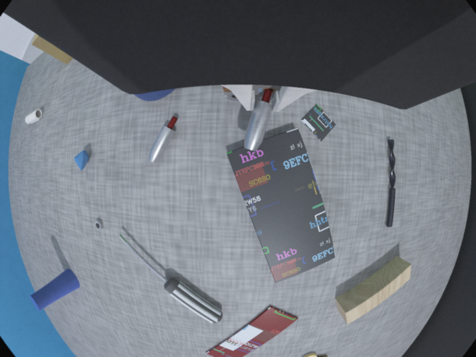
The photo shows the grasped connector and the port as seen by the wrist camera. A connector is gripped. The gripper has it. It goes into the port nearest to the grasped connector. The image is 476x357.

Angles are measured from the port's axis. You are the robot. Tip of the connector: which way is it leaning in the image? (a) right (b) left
a

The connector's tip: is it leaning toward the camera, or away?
toward

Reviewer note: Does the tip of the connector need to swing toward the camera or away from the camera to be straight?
The tip needs to swing 4° away from the camera.

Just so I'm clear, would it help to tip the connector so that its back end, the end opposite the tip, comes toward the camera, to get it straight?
Yes
